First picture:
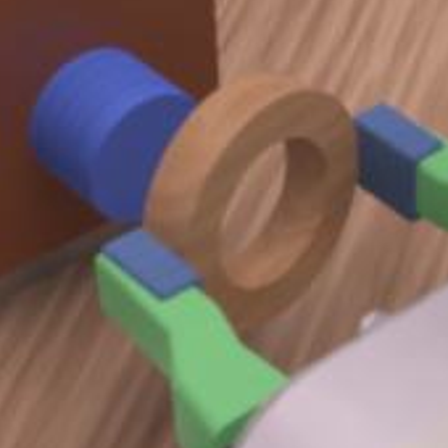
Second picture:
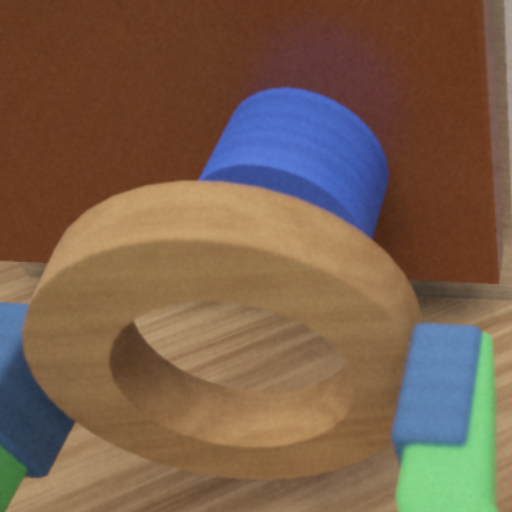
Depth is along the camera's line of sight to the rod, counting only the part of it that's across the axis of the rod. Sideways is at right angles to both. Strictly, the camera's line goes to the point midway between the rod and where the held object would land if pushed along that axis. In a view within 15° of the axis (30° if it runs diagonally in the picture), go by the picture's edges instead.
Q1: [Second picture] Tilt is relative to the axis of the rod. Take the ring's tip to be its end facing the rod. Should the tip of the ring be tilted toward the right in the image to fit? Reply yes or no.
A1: yes

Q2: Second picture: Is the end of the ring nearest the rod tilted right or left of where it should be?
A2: left

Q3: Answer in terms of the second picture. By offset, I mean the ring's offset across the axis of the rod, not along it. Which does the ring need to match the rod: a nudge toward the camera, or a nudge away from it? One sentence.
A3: It needs a nudge away from the camera.

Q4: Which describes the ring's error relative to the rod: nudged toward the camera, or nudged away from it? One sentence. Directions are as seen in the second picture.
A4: It's nudged toward the camera.

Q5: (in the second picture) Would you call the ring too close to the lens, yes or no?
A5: Yes

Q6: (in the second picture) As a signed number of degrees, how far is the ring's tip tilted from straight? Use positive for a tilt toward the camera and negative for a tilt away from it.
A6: -7°
